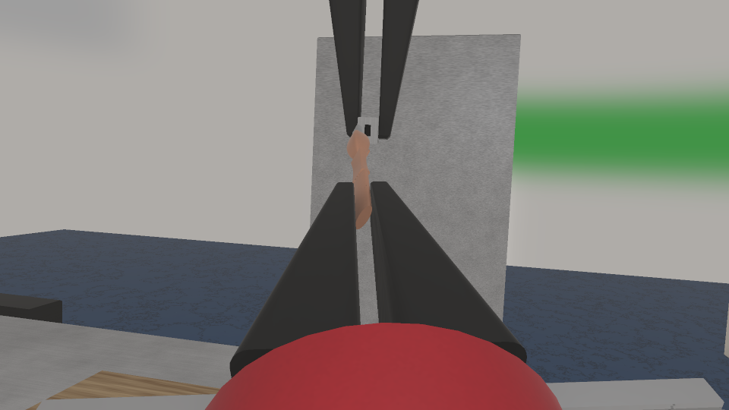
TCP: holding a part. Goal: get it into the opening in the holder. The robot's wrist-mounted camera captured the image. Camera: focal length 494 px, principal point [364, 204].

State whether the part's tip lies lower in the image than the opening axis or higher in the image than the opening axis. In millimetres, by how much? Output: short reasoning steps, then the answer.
Tip at [357, 129], opening at [367, 130]
Gap along the axis ≈ 5.9 mm
Pushed straight in, it lands at [357, 129]
Its miss has a component of 0.8 px up in the image
Scale that way ≈ 2.04 px/mm
Offset = 0.8 / 2.04 = 0.4 mm
Answer: 0.4 mm higher
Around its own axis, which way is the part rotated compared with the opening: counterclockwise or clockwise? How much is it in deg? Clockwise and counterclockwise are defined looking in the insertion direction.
27 degrees clockwise
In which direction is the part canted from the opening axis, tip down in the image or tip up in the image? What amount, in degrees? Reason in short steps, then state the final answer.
Tip at [357, 129]
50 mm back along its center line: [359, 167]
If it were straight, that would be at [346, 127]
The difference has a component of 41.0 px down in the image
At about 2.6 px/mm, that's 41.0 / 2.6 = 15.8 mm
Its rear end leans asin(15.8 / 50) = 18° that way, so its tip points up in the image
Answer: 18 degrees up
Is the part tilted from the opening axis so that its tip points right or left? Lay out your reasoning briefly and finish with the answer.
Tip at [357, 129]
50 mm back along its center line: [359, 167]
If it were straight, that would be at [346, 127]
The difference has a component of 12.2 px right
At about 2.57 px/mm, that's 12.2 / 2.57 = 4.7 mm
Its rear end leans asin(4.7 / 50) = 5° that way, so its tip points left
Answer: Left
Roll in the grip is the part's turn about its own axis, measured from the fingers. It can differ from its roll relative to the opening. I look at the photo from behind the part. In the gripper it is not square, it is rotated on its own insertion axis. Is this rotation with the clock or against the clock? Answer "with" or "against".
with
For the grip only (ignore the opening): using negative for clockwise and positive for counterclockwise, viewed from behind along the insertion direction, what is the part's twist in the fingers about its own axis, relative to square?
-29°
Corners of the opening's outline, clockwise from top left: [364, 124], [370, 124], [370, 136], [364, 135]
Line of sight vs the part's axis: 17 degrees
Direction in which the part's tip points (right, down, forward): [-0.04, -0.44, 0.90]
